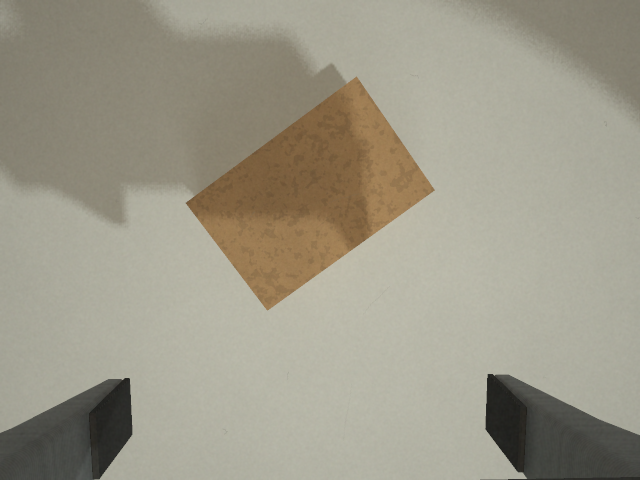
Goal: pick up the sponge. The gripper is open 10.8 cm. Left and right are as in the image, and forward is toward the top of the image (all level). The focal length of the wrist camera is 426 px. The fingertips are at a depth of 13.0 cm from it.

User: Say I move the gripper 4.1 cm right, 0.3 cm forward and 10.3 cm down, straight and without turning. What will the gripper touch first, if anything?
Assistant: The sponge

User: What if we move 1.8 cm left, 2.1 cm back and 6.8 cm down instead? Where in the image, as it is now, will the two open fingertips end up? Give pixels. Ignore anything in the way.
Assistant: (155, 378) and (385, 375)
